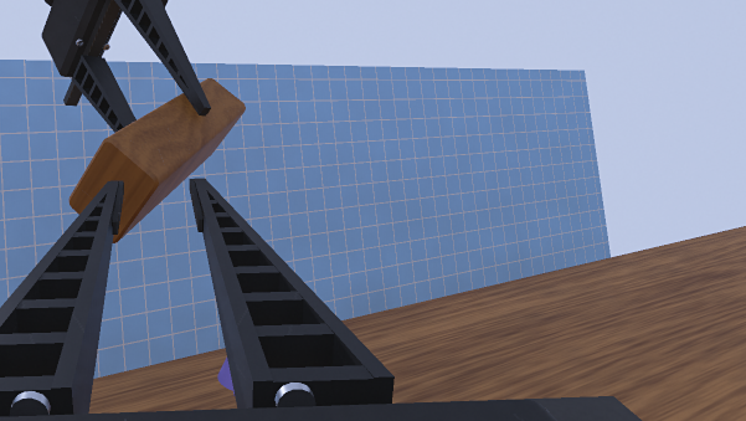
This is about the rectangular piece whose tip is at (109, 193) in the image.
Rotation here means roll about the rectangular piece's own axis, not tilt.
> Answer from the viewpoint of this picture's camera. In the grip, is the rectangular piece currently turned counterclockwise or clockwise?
Clockwise
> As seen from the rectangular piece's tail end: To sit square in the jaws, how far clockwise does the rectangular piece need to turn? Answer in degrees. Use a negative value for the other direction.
+3
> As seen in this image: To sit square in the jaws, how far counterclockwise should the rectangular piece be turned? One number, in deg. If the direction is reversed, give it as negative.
+3
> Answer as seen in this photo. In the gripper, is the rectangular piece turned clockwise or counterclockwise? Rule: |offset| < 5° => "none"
none
